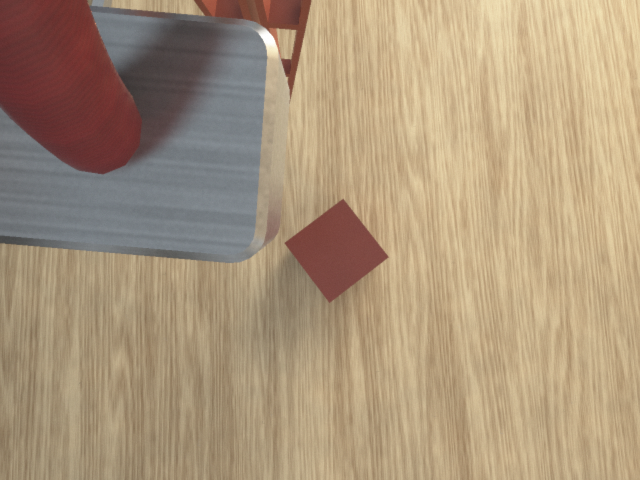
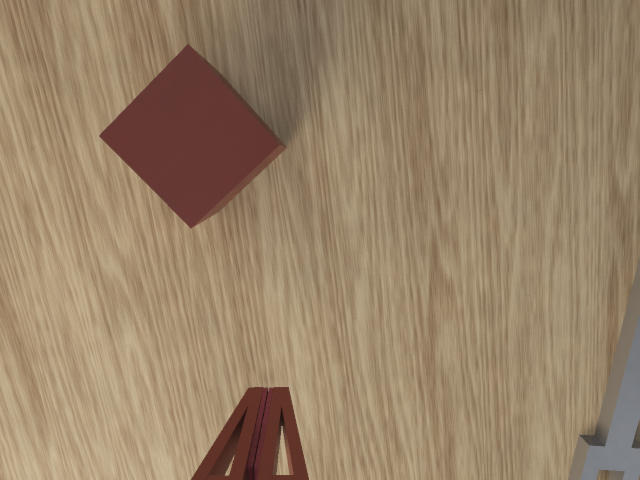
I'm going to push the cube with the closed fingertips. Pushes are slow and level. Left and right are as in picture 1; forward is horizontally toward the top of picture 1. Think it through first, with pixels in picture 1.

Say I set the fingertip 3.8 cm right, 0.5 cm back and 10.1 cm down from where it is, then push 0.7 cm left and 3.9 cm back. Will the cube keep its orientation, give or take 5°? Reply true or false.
Center of mass: (335, 252)
Path: (347, 175) to (338, 229)
The line of the push goes through the center of mass.
That leaves almost no lever to turn it.
Answer: true
